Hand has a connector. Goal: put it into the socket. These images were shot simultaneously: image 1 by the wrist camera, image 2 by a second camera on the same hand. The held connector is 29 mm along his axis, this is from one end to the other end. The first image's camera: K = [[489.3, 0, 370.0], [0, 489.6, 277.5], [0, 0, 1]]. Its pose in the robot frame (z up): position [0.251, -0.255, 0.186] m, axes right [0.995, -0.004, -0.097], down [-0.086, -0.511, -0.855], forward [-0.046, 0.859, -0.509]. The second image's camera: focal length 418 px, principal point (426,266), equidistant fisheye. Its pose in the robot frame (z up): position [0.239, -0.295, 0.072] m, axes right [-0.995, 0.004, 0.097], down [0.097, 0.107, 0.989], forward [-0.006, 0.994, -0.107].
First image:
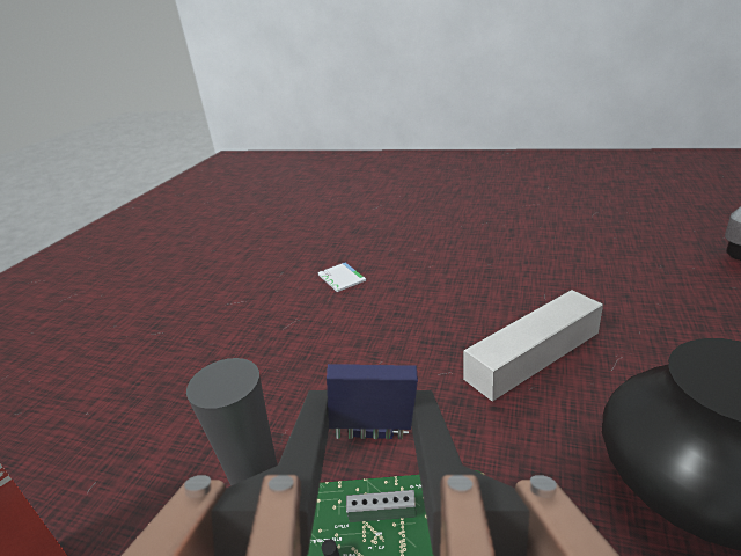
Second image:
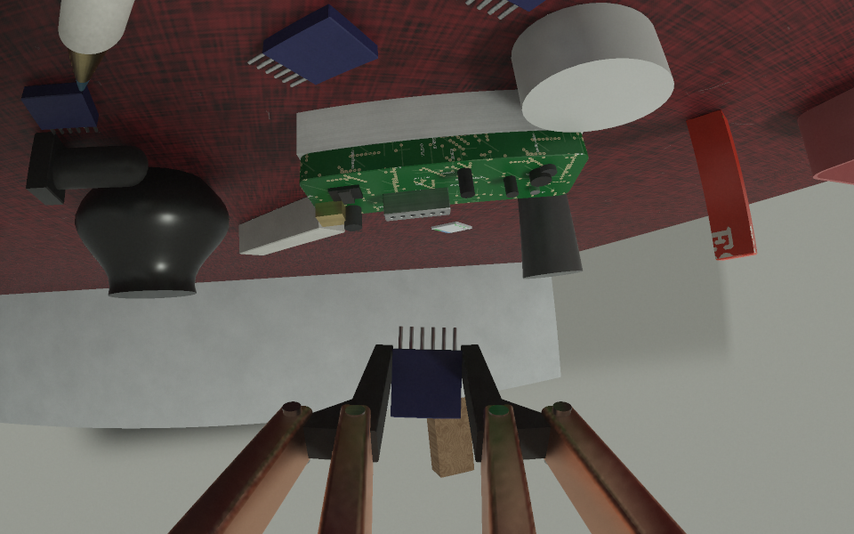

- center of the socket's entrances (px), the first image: (380,500)
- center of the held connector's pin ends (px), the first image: (369,437)
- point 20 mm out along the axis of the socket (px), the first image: (375,471)
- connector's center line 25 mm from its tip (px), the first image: (371,382)
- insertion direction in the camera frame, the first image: [0.09, 0.75, 0.65]
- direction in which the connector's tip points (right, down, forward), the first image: [-0.03, 0.76, 0.65]
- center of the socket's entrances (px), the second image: (417,215)
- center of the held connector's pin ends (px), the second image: (428,327)
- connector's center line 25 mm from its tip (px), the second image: (425,404)
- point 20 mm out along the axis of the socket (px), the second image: (422,269)
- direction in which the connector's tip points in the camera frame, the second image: [0.03, -0.96, 0.28]
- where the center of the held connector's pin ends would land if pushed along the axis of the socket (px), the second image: (417,215)
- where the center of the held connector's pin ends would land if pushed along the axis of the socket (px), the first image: (380,500)
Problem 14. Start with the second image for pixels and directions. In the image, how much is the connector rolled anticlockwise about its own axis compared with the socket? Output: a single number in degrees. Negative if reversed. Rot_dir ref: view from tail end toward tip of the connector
-2
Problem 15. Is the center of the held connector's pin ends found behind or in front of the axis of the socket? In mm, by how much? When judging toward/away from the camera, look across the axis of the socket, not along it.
0.0 mm
